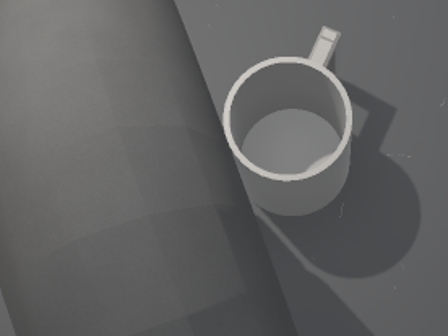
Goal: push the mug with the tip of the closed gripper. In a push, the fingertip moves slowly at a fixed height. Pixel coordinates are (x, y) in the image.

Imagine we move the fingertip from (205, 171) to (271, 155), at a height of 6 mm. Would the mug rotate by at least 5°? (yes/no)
no
